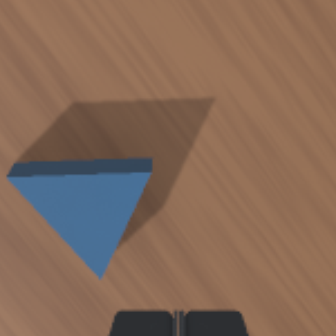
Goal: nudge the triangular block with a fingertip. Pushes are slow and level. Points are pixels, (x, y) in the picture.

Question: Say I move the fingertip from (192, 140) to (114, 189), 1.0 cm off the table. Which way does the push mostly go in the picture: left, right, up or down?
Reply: left

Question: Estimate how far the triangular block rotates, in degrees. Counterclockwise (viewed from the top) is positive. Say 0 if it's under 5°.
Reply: 0
